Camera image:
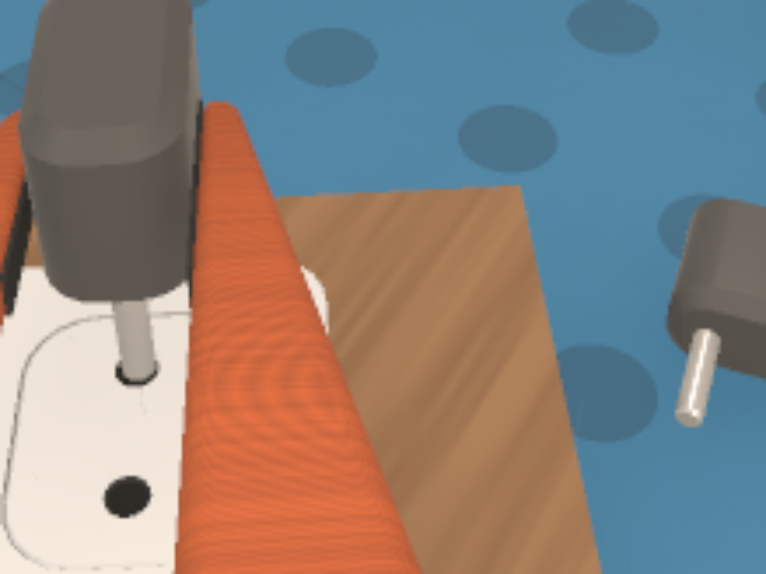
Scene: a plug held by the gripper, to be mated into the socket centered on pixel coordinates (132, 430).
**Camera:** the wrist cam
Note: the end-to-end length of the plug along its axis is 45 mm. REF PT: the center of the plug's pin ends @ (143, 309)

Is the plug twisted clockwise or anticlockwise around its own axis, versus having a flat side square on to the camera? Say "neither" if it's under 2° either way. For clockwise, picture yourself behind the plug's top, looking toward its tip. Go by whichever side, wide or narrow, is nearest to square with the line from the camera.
clockwise
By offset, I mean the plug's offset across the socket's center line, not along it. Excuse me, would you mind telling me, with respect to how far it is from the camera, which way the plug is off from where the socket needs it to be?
Too far from the camera
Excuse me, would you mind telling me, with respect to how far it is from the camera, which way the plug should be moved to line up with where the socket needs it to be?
Nearer the camera
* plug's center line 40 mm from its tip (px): (110, 75)
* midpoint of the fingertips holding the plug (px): (123, 121)
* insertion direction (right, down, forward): [0.02, 0.82, 0.57]
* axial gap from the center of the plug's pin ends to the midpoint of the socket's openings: 0.007 m
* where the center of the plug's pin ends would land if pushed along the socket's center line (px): (148, 345)
